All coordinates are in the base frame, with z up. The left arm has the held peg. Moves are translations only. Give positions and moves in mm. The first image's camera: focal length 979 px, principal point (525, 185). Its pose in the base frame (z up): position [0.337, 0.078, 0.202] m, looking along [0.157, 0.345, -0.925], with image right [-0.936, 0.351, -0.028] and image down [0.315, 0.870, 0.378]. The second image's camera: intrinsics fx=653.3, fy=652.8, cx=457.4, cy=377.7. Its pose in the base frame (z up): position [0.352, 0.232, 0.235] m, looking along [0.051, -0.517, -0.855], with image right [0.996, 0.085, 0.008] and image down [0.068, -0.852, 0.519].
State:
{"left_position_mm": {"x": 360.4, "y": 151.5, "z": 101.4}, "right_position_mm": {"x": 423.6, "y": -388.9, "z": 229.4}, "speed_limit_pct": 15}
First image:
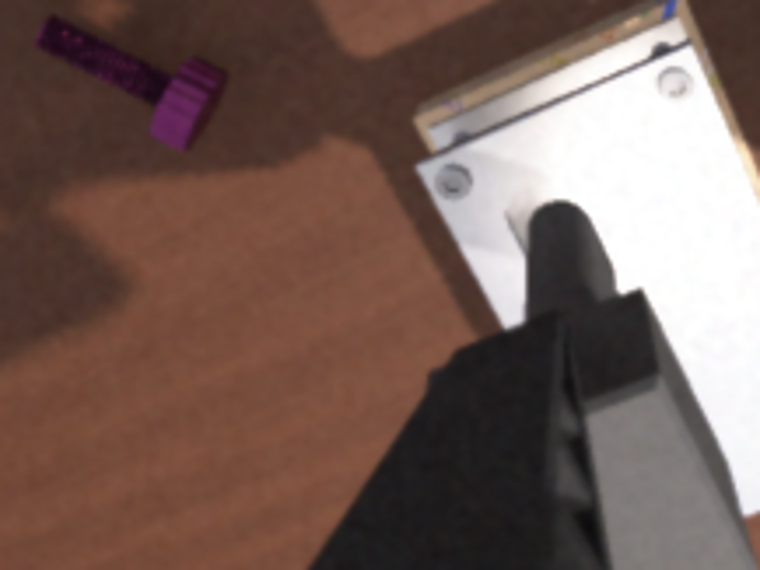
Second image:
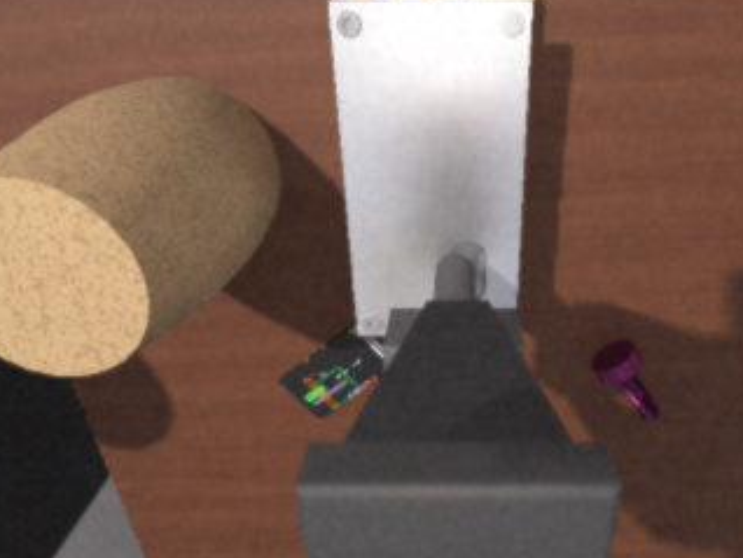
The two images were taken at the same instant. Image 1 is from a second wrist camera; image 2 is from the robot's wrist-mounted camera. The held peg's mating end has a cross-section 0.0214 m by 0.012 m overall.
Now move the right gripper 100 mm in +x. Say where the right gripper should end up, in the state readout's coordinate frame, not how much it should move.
{"x": 523.6, "y": -388.9, "z": 229.4}

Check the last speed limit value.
15%

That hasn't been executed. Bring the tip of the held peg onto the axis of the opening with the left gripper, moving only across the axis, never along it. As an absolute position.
{"x": 364.7, "y": 152.0, "z": 101.4}
